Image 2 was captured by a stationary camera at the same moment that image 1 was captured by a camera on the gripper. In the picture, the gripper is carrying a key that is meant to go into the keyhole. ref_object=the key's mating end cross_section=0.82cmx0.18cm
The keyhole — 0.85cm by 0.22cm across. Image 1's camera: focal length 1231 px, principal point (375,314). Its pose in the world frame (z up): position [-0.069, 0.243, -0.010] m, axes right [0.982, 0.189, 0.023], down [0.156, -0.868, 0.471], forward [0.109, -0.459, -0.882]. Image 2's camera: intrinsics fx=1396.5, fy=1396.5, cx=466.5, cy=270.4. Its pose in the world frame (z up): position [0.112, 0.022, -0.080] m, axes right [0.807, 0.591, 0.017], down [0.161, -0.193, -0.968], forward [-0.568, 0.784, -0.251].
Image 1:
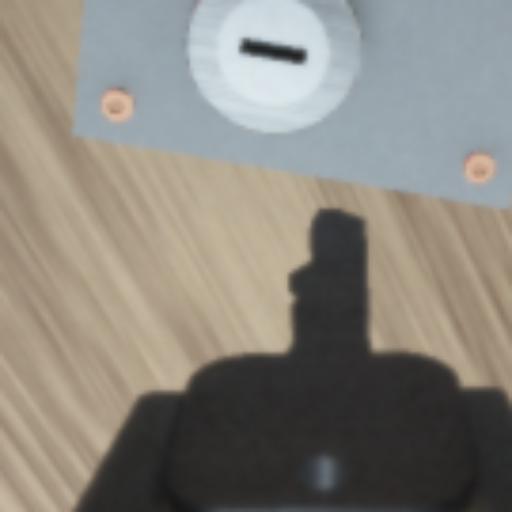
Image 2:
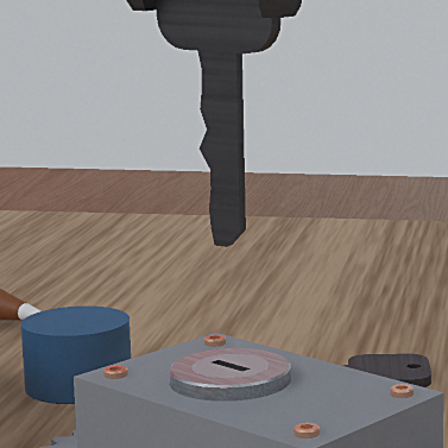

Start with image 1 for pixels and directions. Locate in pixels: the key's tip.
(329,216)
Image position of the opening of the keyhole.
(273,51)
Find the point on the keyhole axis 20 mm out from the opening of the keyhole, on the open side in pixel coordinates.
(264,101)
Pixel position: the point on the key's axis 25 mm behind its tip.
(326,321)
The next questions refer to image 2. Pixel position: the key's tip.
(223,245)
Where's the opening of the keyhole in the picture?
(230,365)
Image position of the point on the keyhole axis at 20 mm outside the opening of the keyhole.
(227,262)
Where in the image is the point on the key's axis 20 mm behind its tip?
(220,130)
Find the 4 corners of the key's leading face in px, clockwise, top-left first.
(214,245), (220,243), (232,244), (226,247)
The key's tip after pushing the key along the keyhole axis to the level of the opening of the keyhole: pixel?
(227,389)
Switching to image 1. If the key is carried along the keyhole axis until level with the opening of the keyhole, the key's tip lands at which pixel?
(331,136)
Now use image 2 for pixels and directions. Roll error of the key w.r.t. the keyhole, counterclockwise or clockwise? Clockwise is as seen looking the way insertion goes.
counterclockwise
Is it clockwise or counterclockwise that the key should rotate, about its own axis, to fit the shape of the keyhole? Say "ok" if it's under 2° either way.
clockwise
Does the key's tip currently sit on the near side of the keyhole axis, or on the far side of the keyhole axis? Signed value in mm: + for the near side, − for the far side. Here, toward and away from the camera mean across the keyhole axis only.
13.4
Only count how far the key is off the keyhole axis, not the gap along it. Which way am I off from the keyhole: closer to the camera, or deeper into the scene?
Closer to the camera.
